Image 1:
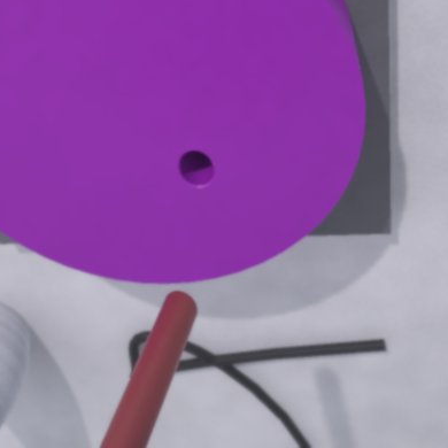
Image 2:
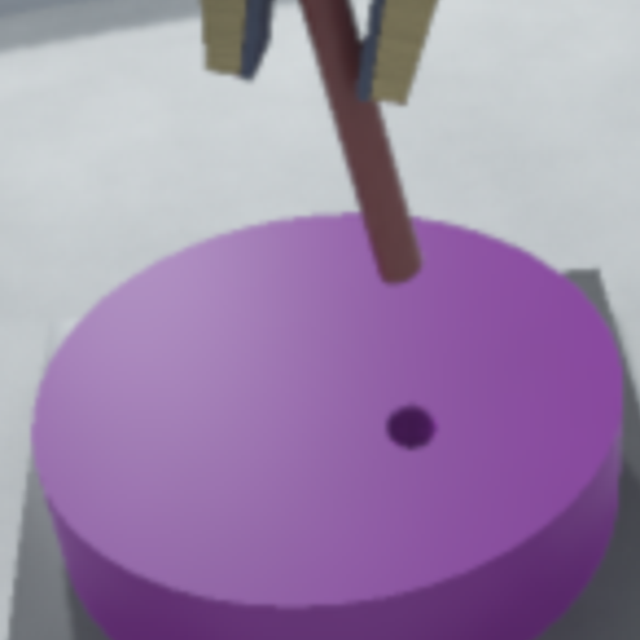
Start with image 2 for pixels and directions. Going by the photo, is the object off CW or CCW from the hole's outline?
It's off 12° CW.
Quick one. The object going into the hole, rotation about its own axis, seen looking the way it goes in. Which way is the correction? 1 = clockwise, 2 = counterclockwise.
2
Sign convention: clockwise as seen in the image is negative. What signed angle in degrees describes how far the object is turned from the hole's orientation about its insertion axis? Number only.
-12
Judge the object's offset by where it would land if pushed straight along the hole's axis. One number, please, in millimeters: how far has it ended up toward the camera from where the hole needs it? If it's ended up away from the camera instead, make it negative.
+5 mm
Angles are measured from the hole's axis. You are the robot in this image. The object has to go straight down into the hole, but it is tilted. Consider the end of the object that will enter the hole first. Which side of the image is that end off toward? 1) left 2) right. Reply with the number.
2
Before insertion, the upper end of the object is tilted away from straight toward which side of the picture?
Left
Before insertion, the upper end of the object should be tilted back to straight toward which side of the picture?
Right
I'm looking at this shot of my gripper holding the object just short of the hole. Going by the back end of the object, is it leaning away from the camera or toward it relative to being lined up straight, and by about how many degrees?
Away from the camera, 2°
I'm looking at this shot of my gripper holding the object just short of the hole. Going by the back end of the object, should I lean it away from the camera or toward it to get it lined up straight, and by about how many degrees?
Toward the camera, 2°
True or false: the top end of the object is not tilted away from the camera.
False
